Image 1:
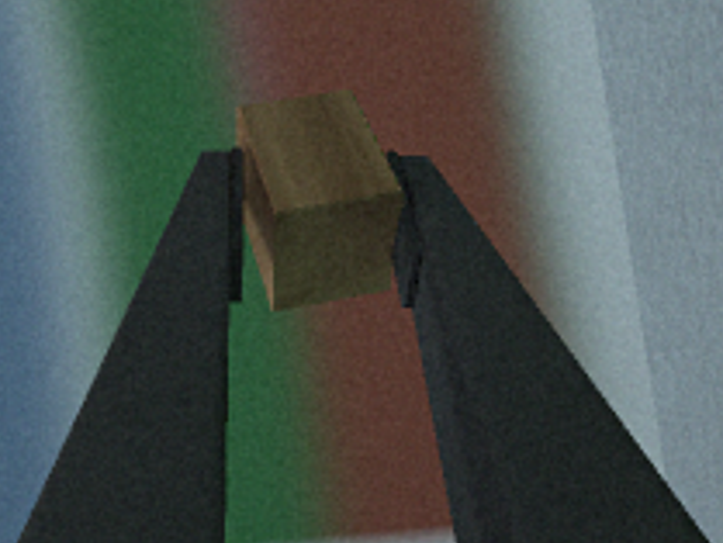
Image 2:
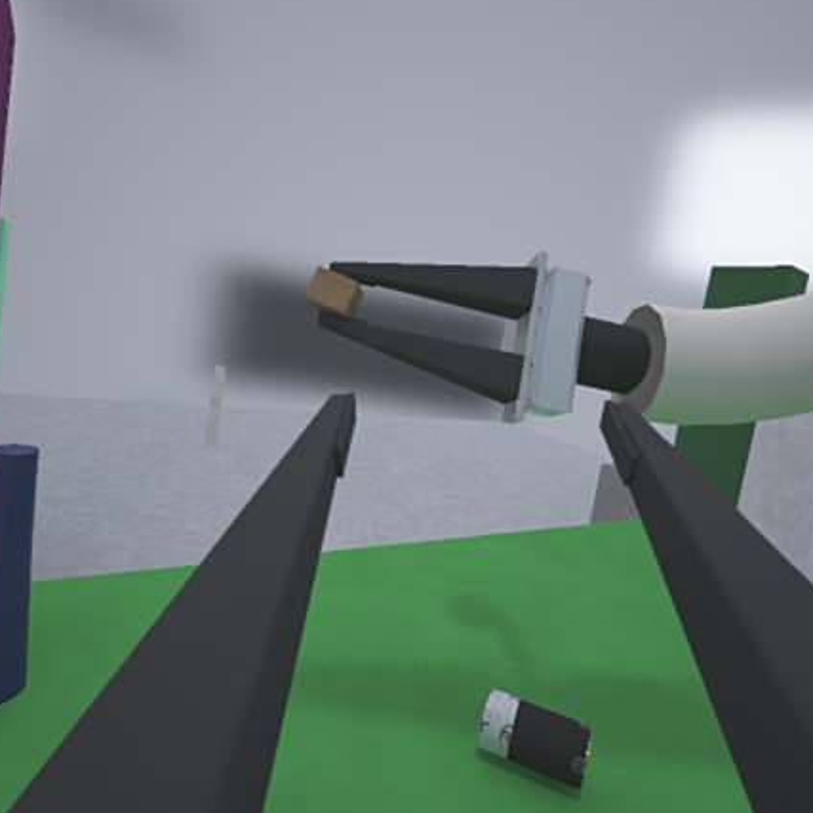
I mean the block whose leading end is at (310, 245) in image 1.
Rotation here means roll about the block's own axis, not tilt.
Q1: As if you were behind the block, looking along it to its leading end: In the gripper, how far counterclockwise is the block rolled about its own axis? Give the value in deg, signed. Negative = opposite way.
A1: 14

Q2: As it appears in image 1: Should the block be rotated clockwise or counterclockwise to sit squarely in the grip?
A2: clockwise
